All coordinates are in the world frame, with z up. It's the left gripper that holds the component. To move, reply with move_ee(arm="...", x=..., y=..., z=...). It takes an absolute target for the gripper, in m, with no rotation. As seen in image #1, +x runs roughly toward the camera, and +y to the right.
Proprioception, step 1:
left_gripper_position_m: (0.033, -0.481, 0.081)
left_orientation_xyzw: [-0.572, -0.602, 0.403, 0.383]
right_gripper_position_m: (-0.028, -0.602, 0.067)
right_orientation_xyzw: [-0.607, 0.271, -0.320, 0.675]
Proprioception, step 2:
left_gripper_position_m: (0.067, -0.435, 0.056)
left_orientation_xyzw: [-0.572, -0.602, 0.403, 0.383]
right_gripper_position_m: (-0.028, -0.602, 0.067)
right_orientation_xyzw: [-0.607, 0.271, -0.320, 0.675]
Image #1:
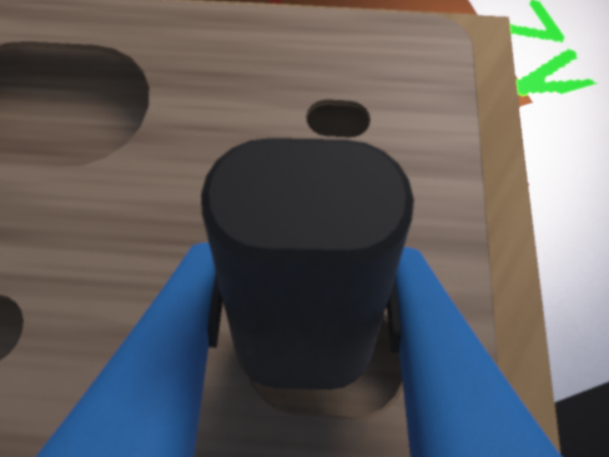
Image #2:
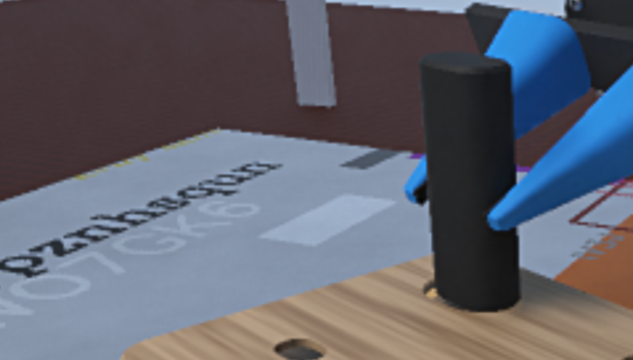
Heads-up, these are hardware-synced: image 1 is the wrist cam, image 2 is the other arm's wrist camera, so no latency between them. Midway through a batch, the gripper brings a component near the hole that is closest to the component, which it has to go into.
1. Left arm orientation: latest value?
[-0.572, -0.602, 0.403, 0.383]
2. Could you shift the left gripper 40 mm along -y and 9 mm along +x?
move_ee(arm="left", x=0.076, y=-0.475, z=0.056)
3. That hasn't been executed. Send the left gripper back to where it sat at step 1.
move_ee(arm="left", x=0.033, y=-0.481, z=0.081)
